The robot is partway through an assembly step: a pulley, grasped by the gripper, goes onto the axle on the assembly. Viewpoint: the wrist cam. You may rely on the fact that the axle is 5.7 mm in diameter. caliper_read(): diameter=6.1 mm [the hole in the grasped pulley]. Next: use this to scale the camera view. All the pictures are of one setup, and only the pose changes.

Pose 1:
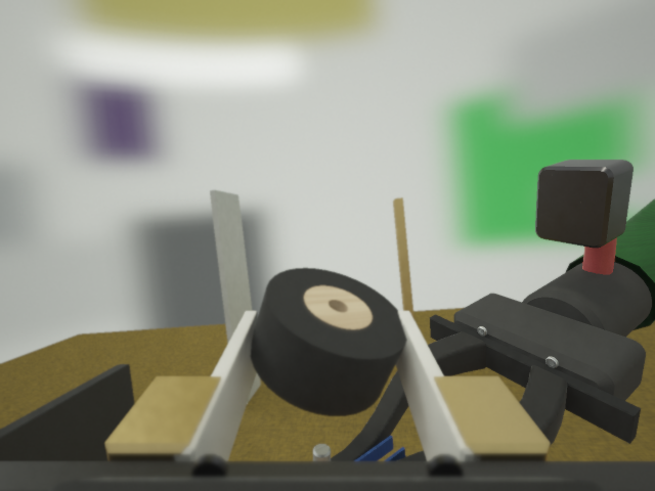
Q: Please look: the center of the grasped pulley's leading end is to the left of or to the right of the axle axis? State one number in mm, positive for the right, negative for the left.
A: -1.1

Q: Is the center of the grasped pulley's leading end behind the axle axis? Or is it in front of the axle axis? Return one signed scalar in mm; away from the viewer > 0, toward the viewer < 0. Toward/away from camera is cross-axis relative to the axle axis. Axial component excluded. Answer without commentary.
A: 1.8

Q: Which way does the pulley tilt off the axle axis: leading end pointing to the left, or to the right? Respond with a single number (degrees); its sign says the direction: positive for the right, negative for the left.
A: -17.5
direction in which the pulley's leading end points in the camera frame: [-0.30, 0.88, 0.37]
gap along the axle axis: 31.1 mm

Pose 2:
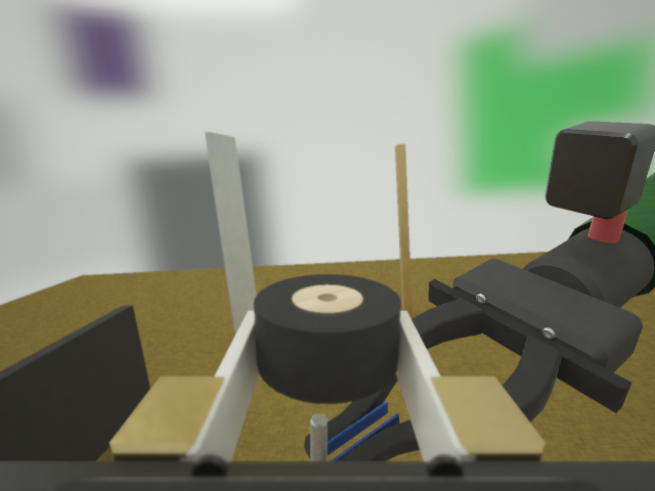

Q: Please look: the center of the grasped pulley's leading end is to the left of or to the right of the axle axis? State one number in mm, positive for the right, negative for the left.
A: 2.3

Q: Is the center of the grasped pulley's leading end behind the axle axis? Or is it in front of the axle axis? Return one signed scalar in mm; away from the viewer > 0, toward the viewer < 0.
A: 0.0

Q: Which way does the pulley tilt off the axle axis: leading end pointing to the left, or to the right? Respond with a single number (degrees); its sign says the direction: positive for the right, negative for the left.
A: 1.0
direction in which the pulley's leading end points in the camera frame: [0.00, 0.97, 0.24]
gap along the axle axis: 24.9 mm

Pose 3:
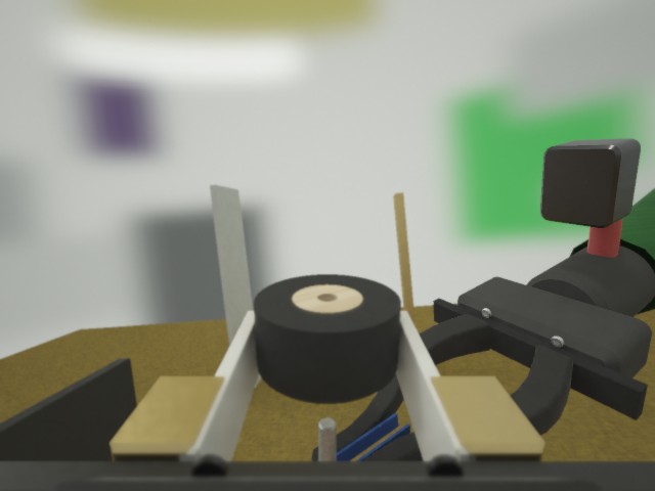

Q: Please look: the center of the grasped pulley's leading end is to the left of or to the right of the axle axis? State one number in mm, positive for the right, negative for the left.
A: 0.0

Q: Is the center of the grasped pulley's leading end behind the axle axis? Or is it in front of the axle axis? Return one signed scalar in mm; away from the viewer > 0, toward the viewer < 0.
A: 0.0

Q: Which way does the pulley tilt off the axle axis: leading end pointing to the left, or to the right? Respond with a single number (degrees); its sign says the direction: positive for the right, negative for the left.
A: 0.0
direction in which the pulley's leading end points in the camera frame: [0.00, 0.97, 0.24]
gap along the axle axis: 22.9 mm

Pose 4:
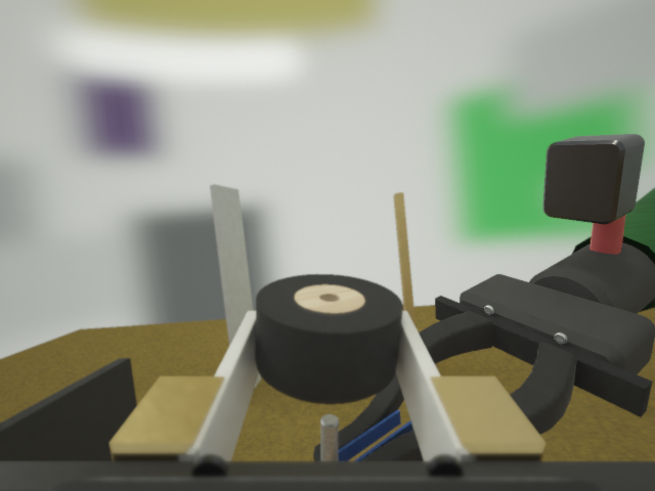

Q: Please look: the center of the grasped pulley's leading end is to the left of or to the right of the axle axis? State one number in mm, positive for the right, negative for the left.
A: -1.1

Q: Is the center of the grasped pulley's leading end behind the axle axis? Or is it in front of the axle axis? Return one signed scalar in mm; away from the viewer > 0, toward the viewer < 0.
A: 0.7

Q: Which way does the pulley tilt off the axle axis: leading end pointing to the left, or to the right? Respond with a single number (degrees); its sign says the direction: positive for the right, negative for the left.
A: -2.9
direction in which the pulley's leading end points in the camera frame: [-0.05, 0.97, 0.25]
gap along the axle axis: 21.0 mm

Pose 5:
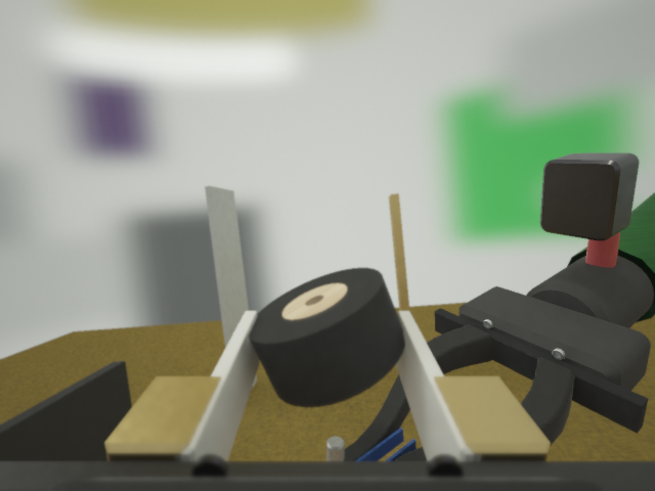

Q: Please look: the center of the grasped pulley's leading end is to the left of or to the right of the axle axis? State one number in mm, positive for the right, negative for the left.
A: 1.0

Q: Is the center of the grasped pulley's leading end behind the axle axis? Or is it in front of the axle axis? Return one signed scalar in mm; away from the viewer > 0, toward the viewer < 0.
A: 0.7

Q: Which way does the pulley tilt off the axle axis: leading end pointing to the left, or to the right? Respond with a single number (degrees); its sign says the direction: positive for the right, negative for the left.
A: 21.8
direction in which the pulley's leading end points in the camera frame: [0.37, 0.90, 0.21]
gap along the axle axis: 29.8 mm

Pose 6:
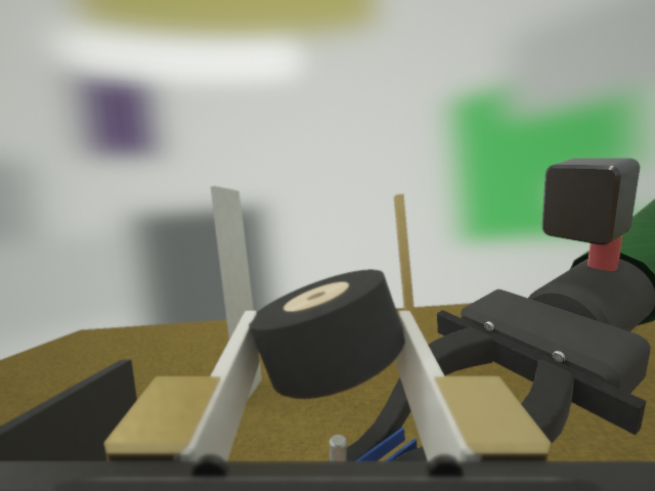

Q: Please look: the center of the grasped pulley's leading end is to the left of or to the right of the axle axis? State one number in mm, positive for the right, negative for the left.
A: -0.1

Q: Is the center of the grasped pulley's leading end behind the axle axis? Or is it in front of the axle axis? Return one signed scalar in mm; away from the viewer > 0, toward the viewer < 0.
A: -2.9

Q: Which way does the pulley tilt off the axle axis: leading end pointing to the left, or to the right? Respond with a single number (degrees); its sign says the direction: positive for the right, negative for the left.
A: 20.0
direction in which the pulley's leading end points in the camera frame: [0.34, 0.94, 0.11]
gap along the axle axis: 32.7 mm

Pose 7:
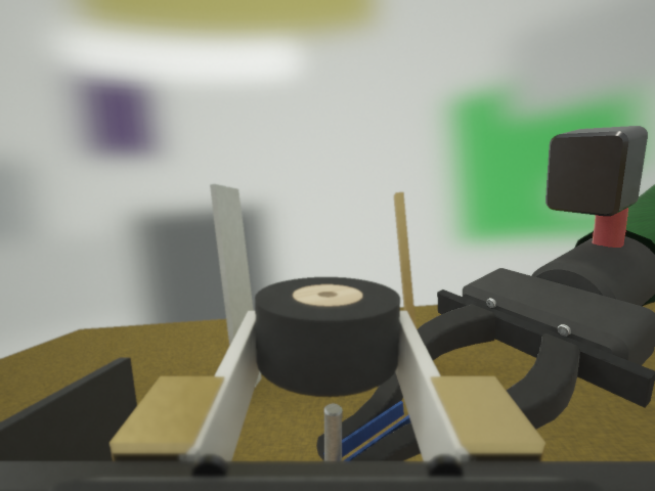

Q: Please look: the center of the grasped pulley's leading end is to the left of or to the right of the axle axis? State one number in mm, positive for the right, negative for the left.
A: -1.8

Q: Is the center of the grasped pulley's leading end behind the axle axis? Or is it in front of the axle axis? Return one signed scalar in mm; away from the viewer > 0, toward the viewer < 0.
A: -0.2

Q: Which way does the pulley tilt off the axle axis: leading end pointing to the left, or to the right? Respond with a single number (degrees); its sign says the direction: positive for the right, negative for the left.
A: -0.3
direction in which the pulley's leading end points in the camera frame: [-0.01, 0.99, 0.16]
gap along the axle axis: 17.9 mm
